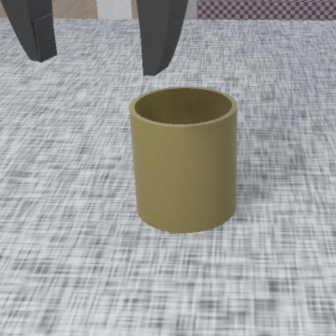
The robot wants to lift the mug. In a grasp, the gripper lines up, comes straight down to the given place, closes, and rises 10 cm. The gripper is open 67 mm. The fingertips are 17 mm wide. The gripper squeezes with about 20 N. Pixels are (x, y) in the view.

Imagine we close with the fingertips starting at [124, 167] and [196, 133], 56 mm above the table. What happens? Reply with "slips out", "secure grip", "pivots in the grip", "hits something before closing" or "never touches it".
secure grip
